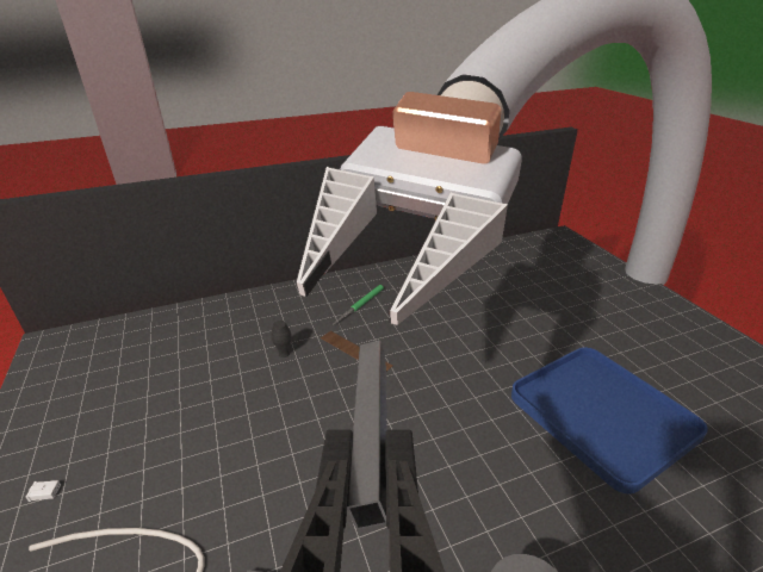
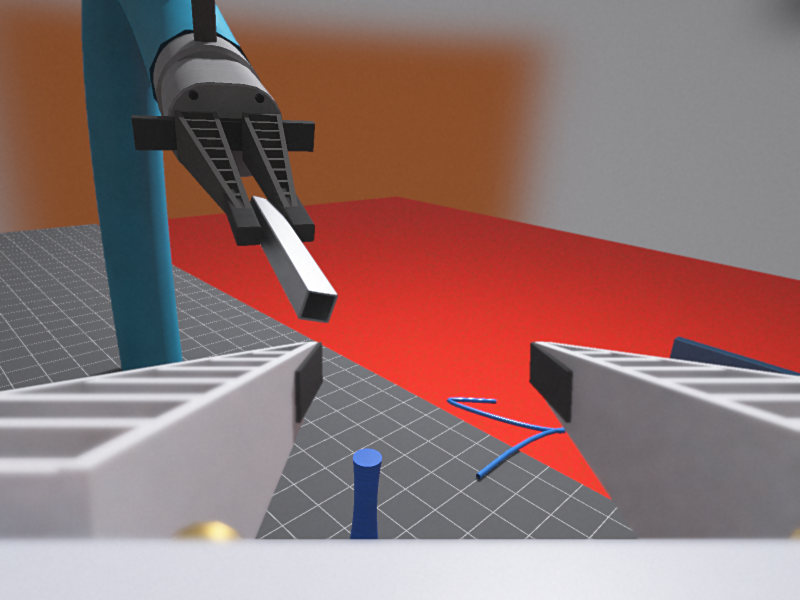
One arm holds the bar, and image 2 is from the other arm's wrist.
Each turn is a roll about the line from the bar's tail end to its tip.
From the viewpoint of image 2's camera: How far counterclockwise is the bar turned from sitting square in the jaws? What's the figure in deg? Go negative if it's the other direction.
-16.5

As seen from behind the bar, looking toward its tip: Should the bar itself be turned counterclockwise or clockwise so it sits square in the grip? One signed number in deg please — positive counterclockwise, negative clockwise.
-16.5

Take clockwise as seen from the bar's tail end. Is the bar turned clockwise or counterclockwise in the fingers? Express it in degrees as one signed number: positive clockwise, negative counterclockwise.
-16.5

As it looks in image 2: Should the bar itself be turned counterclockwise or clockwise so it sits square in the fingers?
Counterclockwise
